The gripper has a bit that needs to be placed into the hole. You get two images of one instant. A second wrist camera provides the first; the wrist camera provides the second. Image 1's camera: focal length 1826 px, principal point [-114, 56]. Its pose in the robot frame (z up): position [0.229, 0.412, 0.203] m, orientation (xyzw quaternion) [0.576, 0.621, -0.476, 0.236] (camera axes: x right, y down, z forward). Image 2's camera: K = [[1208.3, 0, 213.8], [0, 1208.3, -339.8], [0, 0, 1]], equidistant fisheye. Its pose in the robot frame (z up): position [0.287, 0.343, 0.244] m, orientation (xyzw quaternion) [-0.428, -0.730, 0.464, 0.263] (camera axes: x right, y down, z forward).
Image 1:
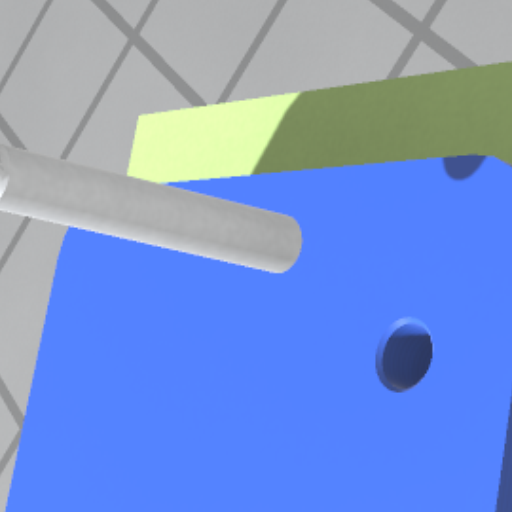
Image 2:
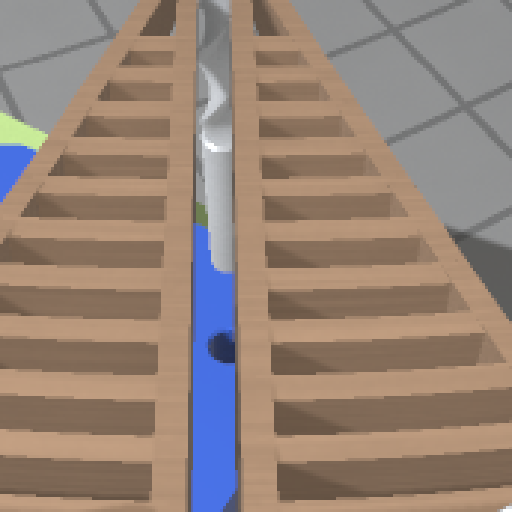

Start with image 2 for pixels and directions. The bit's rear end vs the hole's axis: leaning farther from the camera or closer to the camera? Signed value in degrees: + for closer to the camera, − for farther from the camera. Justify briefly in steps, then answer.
If it were straight, the bit would be seen about 36° from end-on
It's seen about 30° from end-on
Its rear end leans 36 - 30 = 6° closer to the camera, so its leading end points farther from the camera
So: 6
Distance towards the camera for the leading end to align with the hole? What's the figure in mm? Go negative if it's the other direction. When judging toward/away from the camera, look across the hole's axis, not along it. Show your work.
Image 2: leading end at [229, 259], hole at [230, 345]
Image 1: leading end at [285, 245], hole at [403, 354]
Let g be the gap along the axis, d the offset away from image 2's camera, and s the offset to the right in image 2
s ≈ -0.1 mm
In image 2 it looks 12.6 mm out along the axis: 0.53 g + 0.85 d = 12.6
In image 1 it looks -5.6 mm across the axis (down is positive): -0.74 d - 0.67 s = -5.6
Solving: g = 11.5 mm, d = 7.7 mm
So: 7.7
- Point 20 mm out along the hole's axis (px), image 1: [226, 293]
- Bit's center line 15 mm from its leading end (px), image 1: [149, 212]
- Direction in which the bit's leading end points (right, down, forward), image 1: [0.85, 0.23, 0.48]
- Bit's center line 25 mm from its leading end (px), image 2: [223, 162]
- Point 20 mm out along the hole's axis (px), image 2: [229, 268]
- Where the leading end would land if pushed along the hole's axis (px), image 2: [229, 304]
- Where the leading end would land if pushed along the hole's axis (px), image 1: [383, 281]
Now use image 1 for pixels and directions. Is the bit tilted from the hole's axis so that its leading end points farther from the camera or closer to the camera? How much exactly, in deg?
3° farther
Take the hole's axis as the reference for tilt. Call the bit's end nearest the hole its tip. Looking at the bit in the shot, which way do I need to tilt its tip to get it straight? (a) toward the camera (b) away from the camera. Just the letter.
a
